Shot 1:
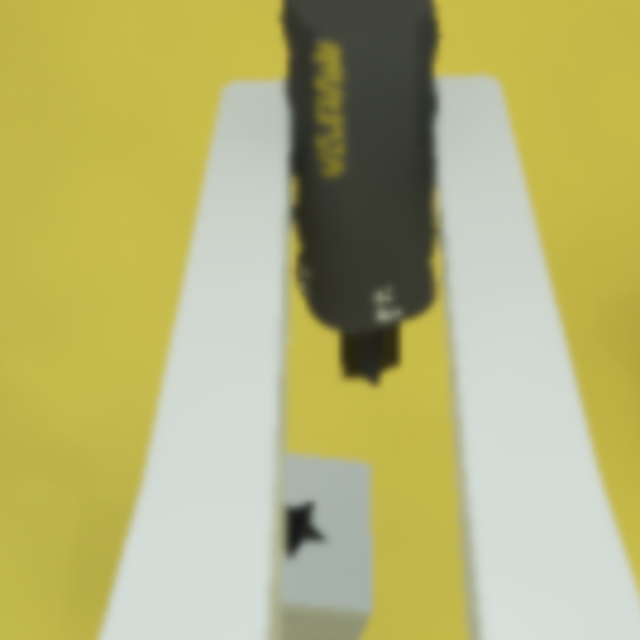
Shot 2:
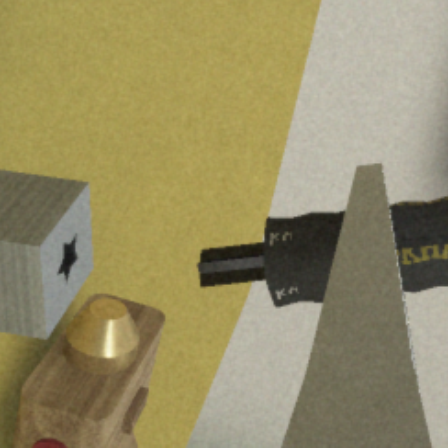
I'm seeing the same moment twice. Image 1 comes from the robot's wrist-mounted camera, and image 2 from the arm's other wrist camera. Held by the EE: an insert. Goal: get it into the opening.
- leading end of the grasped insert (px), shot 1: (367, 366)
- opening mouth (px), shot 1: (291, 525)
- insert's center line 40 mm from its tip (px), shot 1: (360, 64)
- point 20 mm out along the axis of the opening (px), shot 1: (326, 423)
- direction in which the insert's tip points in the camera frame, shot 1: [0.03, 0.81, 0.59]
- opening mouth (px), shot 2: (68, 258)
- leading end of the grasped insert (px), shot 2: (202, 270)
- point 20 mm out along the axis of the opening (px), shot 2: (184, 275)
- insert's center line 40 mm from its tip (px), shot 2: (432, 243)
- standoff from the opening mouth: 20.7 mm
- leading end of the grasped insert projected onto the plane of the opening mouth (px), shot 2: (87, 252)
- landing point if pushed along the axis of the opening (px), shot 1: (329, 473)
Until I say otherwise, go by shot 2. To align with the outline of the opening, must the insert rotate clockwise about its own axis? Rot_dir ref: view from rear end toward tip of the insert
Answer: yes
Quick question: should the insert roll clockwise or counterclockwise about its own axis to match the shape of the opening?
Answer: clockwise
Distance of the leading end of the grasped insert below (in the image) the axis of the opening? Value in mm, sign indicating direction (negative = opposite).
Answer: -1.3
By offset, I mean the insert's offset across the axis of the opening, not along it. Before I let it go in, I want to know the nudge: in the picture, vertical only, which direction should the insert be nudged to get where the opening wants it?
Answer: Down
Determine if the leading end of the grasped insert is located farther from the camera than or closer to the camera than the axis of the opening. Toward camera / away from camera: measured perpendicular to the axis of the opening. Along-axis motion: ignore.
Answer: farther
